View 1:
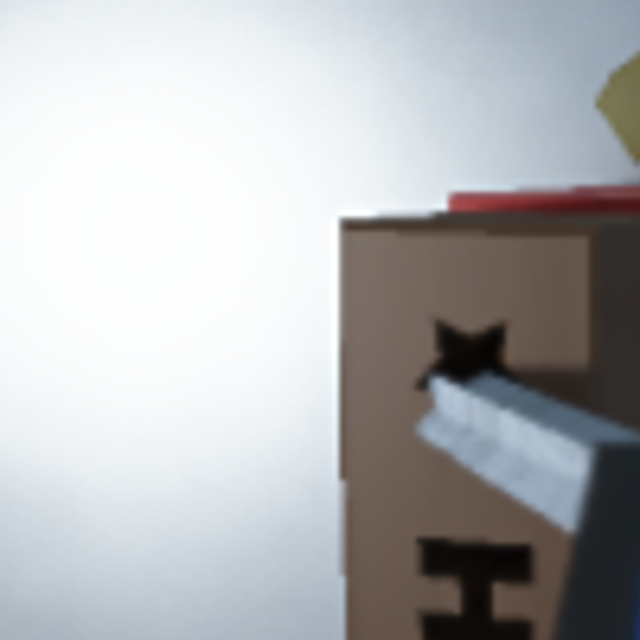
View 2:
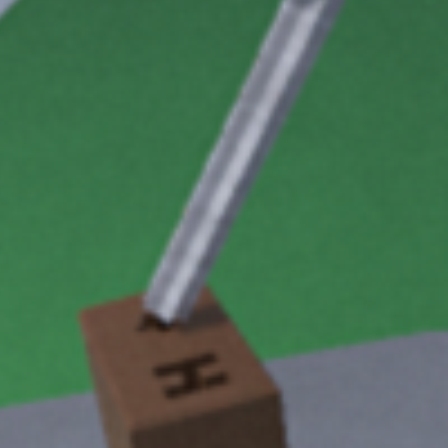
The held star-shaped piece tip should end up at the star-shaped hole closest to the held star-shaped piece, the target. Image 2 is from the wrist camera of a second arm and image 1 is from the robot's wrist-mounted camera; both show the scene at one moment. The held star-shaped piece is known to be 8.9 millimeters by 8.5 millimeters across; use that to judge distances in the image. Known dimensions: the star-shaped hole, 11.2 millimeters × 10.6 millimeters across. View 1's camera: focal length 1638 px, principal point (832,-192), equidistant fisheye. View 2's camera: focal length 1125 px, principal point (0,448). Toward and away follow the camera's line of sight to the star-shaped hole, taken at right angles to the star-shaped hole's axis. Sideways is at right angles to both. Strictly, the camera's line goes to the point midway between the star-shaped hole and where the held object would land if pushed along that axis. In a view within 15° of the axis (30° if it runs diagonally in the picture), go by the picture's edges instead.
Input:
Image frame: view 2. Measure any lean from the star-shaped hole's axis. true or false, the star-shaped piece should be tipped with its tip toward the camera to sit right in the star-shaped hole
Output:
false
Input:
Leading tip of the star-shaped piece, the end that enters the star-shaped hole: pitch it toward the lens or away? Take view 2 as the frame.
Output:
Away
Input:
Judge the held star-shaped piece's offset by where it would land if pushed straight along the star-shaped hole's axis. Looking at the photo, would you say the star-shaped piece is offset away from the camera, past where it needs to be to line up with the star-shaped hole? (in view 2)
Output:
No
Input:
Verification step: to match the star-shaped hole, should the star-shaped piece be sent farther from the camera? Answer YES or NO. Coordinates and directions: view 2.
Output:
YES
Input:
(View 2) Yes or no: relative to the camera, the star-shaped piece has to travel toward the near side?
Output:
No
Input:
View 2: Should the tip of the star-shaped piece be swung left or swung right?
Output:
It should be swung right.
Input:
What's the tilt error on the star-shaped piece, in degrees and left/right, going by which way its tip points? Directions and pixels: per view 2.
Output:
33.7° left
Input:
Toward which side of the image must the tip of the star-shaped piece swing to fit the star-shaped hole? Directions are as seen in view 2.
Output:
Right
